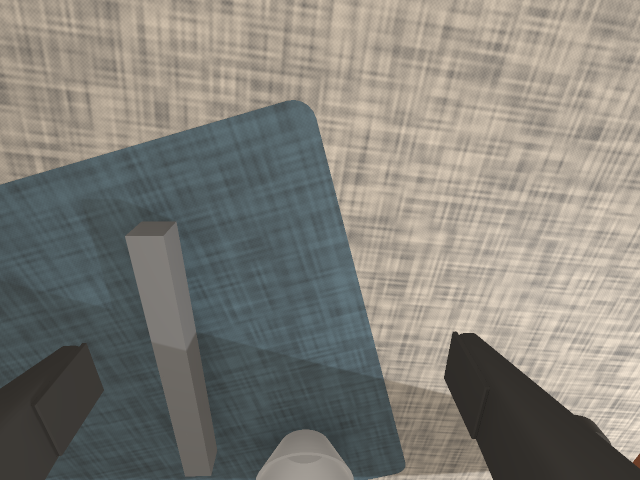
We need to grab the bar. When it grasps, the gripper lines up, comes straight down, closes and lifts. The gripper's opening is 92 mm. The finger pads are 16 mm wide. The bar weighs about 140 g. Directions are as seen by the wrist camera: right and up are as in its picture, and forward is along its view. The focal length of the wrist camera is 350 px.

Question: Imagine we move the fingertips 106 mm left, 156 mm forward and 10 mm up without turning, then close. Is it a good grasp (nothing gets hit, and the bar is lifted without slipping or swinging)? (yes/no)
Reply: yes

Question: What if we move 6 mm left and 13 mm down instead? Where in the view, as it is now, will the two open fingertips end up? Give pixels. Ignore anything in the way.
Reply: [73, 416] and [425, 403]

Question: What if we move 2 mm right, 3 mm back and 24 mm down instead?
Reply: [98, 469] and [461, 454]

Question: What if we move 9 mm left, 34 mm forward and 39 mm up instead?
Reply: [130, 221] and [388, 216]

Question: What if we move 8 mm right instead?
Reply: [127, 366] and [476, 354]

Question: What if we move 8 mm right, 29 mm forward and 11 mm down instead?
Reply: [173, 369] and [439, 360]
